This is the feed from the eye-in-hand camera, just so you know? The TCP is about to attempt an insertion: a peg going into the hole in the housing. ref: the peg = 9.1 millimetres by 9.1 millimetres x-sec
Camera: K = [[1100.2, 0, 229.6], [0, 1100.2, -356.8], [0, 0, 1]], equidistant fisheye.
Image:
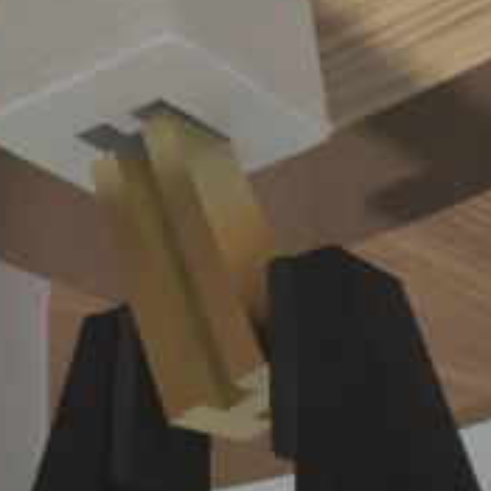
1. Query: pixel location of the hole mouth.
[153, 138]
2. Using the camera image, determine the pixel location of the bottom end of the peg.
[161, 157]
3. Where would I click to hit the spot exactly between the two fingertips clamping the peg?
[237, 297]
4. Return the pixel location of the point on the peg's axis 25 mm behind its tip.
[253, 398]
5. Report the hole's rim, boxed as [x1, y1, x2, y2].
[81, 98, 225, 173]
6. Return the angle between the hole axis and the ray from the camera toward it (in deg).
60°
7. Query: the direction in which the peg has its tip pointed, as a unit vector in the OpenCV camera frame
[-0.30, -0.39, 0.87]
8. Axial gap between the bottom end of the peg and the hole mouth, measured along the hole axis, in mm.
1.5 mm
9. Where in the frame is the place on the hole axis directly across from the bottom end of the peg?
[154, 152]
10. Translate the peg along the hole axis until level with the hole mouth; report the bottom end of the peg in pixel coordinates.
[161, 142]
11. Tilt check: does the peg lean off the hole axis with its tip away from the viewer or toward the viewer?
away
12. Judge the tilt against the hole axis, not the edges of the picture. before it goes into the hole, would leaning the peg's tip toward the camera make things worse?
no
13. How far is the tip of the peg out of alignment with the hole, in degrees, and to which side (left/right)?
13 degrees, left
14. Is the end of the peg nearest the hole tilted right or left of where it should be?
left
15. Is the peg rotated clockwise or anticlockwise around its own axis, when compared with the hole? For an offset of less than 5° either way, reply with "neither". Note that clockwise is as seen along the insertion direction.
neither
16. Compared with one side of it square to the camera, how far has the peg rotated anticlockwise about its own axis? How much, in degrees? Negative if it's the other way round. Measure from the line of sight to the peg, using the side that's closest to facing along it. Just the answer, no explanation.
30
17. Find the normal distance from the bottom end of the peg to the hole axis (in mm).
1.0 mm
